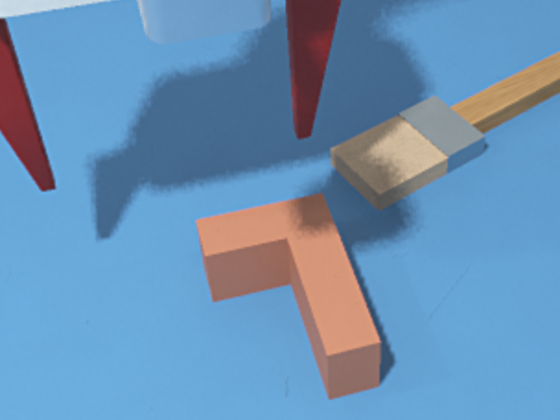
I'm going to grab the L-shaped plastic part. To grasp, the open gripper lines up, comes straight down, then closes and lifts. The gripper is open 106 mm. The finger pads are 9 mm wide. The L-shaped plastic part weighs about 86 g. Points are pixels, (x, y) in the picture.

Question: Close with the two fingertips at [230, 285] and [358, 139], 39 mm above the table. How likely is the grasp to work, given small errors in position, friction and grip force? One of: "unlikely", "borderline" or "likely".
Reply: unlikely
